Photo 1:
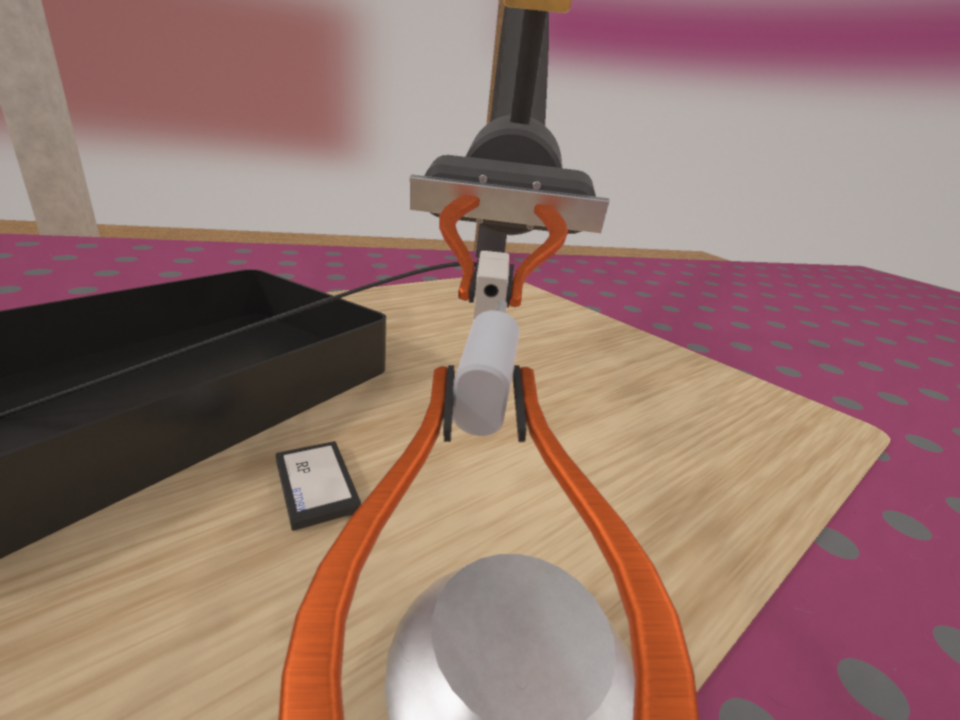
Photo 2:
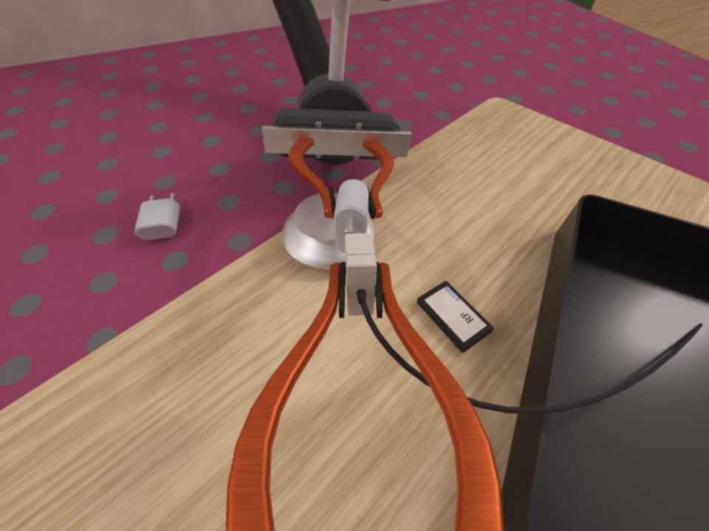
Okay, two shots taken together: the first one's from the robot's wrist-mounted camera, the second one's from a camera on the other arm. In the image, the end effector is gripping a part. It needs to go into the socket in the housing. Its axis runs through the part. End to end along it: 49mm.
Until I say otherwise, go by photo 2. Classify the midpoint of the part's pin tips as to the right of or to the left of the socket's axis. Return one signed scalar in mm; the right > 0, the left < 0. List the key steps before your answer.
Tip at (348, 249), socket at (358, 259)
Gap along the axis ≈ 9.0 mm
Pushed straight in, it lands at (349, 259)
Its miss has a component of 9.2 px to the left
Scale that way ≈ 1.98 px/mm
Offset = 9.2 / 1.98 = 4.6 mm
Final answer: -4.6
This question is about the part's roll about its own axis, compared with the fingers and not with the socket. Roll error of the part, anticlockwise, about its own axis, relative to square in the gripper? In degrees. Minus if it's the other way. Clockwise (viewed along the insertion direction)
-5
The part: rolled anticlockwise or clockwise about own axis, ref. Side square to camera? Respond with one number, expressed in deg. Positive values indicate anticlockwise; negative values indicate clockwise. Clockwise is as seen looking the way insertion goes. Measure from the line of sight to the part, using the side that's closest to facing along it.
-7
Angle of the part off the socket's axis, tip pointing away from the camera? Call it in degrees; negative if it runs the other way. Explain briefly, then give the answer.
Tip at (348, 249)
30 mm back along its center line: (352, 218)
If it were straight, that would be at (346, 218)
The difference has a component of 0.5 px further from the camera
At about 1.44 px/mm, that's 0.5 / 1.44 = 0.3 mm
Its tail end leans asin(0.3 / 30) = 1° that way, so its tip points nearer to the camera
Final answer: -1
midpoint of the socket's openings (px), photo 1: (489, 310)
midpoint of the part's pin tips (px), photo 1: (498, 323)
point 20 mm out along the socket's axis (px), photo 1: (486, 337)
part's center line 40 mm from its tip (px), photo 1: (483, 386)
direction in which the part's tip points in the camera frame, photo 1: [0.17, -0.61, 0.77]
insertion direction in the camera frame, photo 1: [0.07, -0.62, 0.78]
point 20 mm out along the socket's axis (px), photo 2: (356, 236)
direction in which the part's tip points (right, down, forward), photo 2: [-0.06, 0.64, -0.77]
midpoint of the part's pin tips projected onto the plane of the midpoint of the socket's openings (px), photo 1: (499, 311)
